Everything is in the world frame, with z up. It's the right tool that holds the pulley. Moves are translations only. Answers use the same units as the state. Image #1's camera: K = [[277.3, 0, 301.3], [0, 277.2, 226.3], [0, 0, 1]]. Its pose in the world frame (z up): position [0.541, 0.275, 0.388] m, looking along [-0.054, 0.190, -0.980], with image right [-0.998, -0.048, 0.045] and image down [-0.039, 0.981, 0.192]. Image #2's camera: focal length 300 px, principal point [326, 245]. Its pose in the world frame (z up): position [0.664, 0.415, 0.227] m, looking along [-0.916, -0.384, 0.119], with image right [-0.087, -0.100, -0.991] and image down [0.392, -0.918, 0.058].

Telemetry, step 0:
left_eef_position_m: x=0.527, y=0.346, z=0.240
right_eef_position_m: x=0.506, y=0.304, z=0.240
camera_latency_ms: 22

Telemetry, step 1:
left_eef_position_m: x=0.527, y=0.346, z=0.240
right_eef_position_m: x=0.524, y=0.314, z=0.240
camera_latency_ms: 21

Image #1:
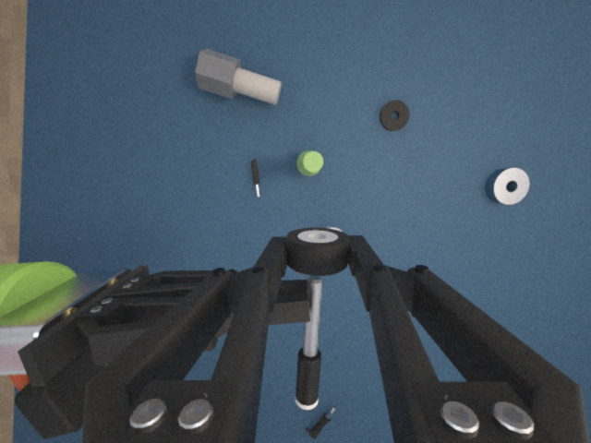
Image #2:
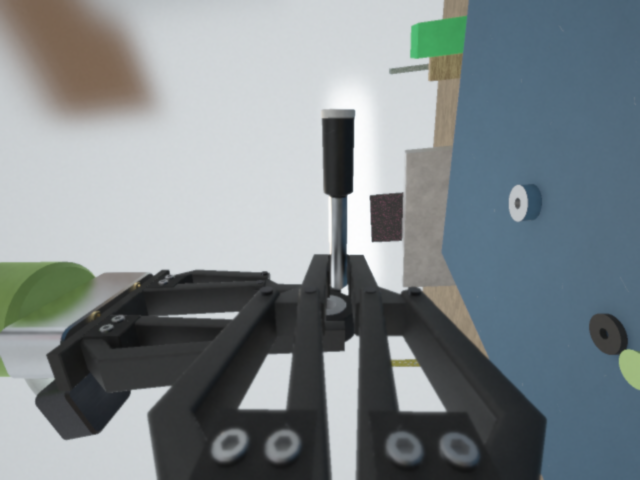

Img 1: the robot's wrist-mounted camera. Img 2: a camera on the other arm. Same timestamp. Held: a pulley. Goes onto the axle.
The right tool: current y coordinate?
0.314
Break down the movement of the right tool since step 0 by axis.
x=0.018, y=0.010, z=0.000
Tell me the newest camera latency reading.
21 ms
